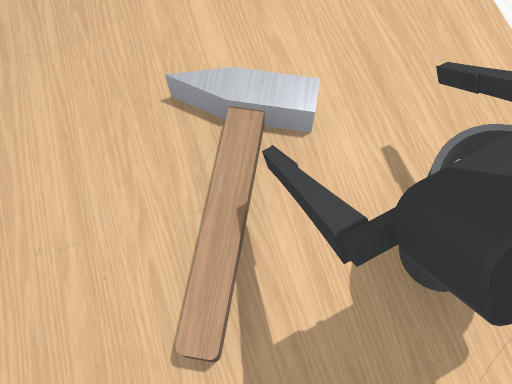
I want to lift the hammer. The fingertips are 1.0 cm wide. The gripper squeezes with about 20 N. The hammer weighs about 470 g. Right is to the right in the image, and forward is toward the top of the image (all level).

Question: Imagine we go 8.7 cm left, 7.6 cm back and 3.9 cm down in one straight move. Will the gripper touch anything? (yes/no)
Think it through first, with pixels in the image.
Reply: Path of the gripper's tip: (358, 112) to (199, 269)
Height above the table: 6.9 cm to 3.0 cm
After 1.3 cm, a finger hits the cup at (495, 124).
Answer: yes
